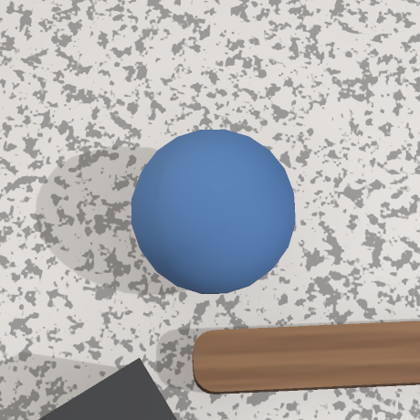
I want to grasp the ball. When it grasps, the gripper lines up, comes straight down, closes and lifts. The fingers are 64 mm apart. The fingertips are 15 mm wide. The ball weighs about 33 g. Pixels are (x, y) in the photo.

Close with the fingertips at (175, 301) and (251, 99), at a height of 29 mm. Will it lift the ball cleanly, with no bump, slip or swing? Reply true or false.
true
